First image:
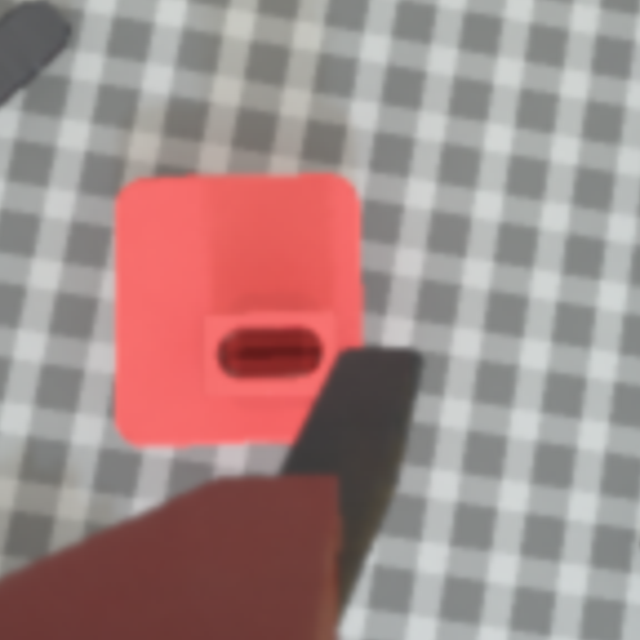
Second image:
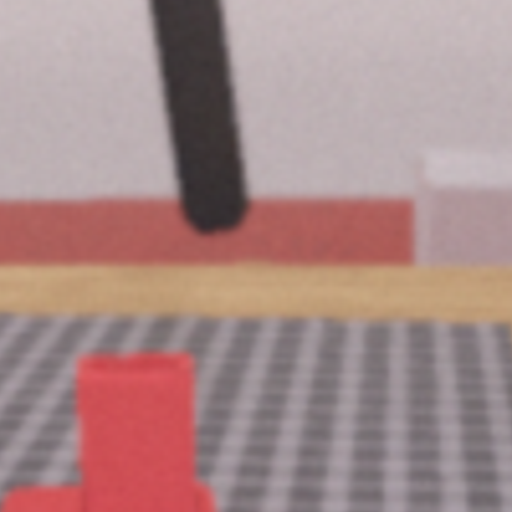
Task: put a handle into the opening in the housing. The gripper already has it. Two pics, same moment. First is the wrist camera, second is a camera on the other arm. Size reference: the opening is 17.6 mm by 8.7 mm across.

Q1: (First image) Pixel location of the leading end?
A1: (381, 356)

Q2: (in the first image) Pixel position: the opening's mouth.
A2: (270, 352)

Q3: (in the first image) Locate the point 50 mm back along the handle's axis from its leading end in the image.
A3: (347, 452)

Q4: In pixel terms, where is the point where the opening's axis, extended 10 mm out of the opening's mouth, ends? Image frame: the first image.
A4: (268, 353)

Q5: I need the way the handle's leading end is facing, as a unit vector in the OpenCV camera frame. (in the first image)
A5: [0.02, -0.05, 1.00]

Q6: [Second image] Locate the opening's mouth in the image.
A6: (134, 363)

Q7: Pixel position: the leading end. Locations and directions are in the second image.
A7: (218, 230)

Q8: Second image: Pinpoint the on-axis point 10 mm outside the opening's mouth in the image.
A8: (132, 313)

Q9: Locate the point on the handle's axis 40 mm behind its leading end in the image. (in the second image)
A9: (189, 29)

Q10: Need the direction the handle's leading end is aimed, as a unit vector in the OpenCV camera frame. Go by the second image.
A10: [0.12, 0.83, 0.55]

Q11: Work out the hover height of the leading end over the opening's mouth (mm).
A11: 25.9 mm

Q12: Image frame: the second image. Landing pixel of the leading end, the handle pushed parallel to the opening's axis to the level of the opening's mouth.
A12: (220, 361)

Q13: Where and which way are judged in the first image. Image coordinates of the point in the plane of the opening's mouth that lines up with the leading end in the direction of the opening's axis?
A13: (372, 354)

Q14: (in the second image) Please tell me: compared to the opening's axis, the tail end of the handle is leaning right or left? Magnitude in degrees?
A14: left, 7 deg

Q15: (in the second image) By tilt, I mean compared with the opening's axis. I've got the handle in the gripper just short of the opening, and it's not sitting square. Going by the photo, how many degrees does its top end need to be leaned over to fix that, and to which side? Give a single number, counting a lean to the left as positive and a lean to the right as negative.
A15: -7°

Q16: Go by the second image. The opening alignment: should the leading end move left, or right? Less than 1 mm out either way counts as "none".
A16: left

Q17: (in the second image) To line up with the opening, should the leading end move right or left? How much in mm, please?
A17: left, 16.8 mm

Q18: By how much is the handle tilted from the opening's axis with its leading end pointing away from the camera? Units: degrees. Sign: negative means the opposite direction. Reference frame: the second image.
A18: 12

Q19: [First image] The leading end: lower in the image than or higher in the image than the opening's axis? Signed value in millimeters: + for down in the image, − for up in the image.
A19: 0.3

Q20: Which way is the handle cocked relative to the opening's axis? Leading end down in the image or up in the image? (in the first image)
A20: up

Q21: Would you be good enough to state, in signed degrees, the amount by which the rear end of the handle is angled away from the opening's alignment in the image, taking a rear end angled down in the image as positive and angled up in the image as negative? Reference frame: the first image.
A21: +12°
